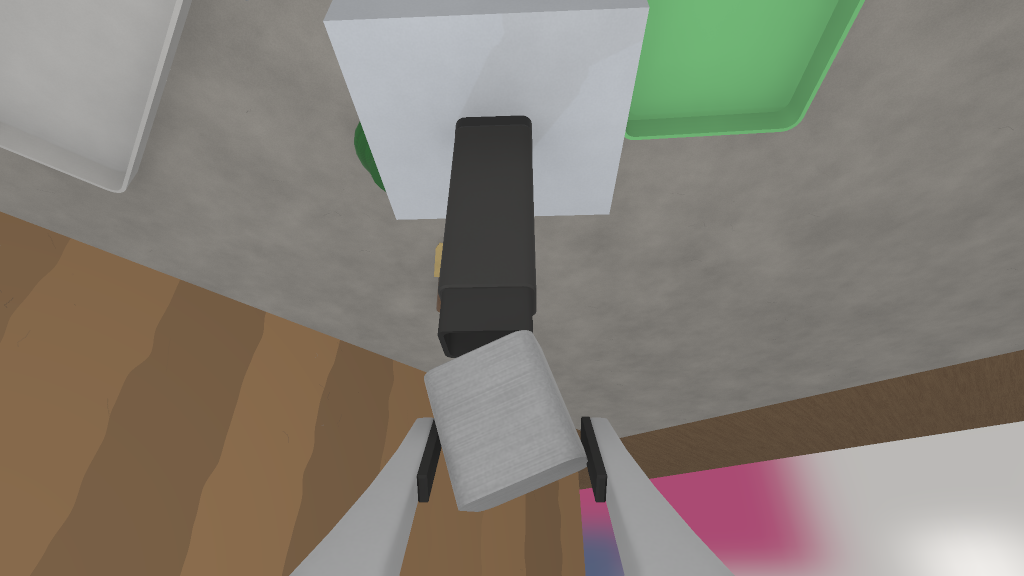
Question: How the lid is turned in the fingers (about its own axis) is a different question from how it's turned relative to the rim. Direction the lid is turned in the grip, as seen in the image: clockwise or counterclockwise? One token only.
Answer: counterclockwise
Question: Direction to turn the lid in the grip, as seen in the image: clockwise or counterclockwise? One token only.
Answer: clockwise
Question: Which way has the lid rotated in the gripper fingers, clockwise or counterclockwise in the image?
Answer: Counterclockwise
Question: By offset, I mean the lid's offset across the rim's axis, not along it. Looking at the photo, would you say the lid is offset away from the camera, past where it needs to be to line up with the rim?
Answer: No
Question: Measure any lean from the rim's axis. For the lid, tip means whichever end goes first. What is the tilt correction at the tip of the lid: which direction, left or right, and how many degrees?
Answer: Right, 20°
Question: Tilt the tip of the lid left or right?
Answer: Right
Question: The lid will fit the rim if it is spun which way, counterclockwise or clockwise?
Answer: clockwise
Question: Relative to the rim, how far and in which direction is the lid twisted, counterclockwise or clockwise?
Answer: It's twisted 13° counterclockwise.
